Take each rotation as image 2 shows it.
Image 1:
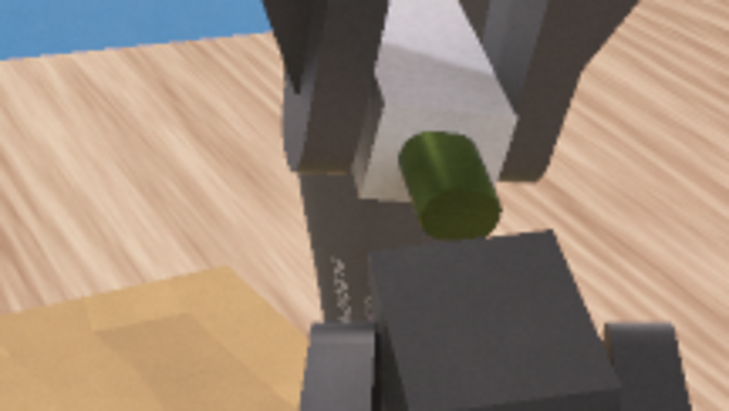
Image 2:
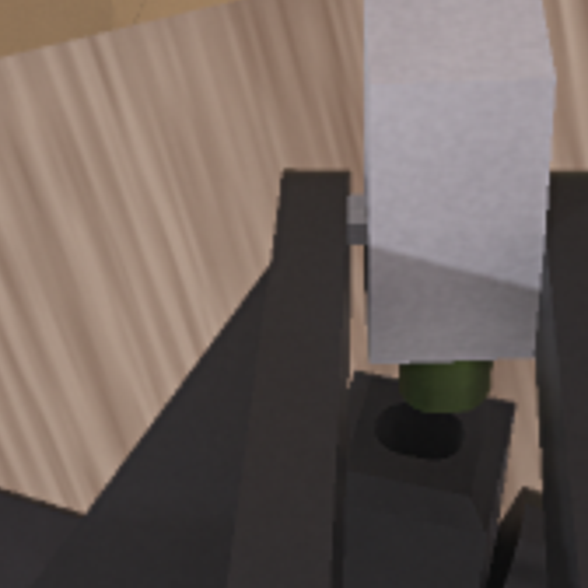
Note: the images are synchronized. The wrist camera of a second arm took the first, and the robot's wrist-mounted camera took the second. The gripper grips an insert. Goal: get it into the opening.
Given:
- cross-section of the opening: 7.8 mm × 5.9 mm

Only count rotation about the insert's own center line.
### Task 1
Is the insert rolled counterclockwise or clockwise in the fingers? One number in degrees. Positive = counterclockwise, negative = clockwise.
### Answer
3
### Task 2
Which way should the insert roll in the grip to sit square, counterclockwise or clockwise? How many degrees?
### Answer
clockwise, 3°
